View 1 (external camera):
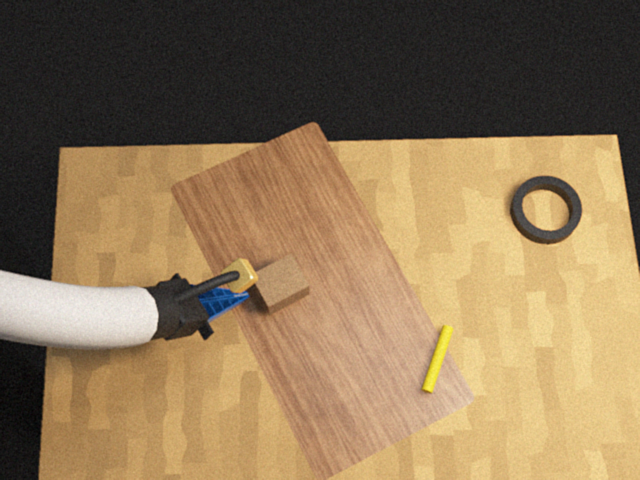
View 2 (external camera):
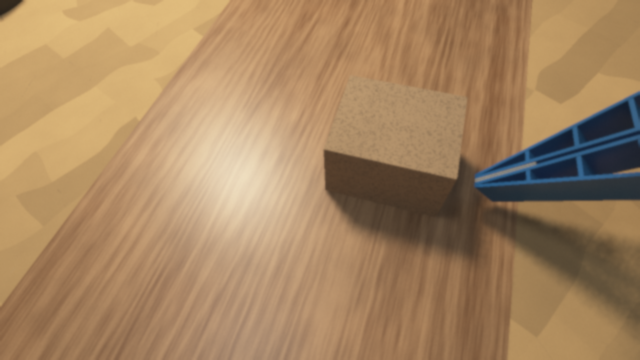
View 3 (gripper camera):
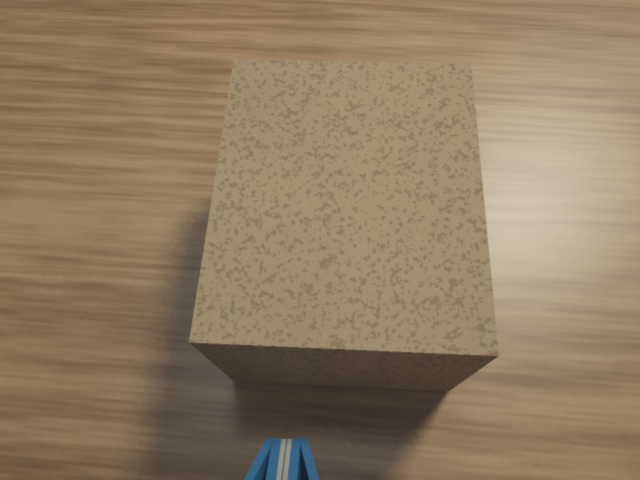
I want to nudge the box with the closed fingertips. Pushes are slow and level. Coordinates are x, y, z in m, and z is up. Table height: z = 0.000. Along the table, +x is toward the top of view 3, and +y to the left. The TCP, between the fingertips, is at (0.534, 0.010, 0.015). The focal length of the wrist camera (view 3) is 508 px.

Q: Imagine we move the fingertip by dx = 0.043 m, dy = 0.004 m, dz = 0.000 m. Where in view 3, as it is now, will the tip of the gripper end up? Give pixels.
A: (276, 282)

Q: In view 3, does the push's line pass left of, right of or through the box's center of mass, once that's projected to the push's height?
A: Left of it

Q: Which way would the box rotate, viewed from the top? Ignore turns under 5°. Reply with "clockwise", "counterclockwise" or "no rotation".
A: clockwise

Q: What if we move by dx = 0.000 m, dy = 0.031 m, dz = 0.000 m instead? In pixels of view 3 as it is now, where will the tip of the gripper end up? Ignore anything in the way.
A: (142, 474)

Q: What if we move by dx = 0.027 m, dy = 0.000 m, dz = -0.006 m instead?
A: (293, 352)

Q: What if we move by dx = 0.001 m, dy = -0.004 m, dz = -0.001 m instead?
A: (309, 468)

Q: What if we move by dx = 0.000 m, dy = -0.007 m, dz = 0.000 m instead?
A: (323, 474)

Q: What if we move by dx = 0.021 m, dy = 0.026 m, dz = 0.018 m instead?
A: (152, 357)

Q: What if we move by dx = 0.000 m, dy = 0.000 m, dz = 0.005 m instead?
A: (284, 474)
